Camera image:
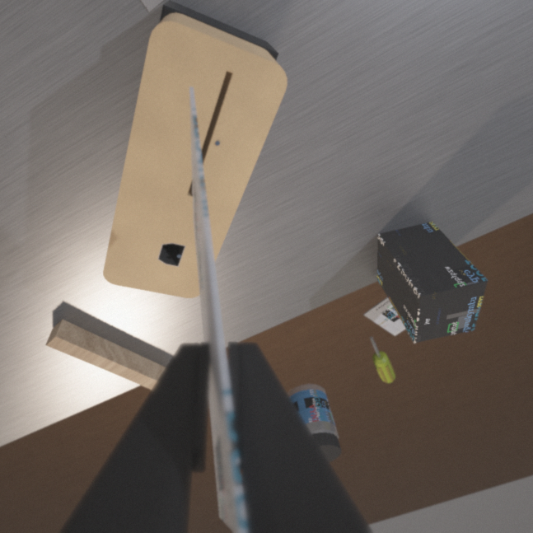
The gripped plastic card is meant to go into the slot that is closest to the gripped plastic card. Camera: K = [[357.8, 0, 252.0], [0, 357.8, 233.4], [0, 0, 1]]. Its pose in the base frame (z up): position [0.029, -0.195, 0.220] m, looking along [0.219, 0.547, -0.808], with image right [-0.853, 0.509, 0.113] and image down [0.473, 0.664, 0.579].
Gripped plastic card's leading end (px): [193, 167]
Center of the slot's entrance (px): [207, 140]
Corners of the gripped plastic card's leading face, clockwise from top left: [189, 91], [193, 91], [195, 219], [193, 219]
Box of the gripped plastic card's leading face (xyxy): [189, 91, 195, 219]
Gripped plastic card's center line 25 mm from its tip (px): [199, 233]
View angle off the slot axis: 21°
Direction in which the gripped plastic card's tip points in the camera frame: [-0.16, -0.81, 0.57]
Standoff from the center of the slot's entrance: 42.1 mm
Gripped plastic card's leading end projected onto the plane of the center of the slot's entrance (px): [195, 122]

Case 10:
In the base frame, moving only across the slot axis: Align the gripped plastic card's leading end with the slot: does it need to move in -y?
No

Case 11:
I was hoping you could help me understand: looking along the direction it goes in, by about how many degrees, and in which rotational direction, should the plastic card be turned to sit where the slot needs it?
17° clockwise

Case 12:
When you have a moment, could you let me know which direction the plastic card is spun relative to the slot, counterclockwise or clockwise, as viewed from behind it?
Counterclockwise

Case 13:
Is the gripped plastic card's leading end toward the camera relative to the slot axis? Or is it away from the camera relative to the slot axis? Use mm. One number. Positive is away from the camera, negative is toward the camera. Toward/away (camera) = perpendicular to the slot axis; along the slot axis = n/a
-7.0

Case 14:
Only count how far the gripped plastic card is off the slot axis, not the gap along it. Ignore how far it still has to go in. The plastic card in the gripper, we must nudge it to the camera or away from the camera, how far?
Away from the camera, 7.0 mm.

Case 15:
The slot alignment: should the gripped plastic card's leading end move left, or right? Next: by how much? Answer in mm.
Right, 5.0 mm

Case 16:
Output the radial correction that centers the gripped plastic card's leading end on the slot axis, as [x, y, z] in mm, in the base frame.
[0.0, 8.7, 0.0]

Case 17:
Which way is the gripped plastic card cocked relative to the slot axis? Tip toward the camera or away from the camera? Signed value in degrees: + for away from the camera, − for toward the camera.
-19

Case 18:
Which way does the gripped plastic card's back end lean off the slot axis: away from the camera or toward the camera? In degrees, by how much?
Away, 19°

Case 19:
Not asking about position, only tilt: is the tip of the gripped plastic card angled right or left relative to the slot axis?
Left

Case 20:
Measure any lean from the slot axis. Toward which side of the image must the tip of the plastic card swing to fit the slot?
Right

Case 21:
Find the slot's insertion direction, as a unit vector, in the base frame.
[0.00, 0.00, -1.00]
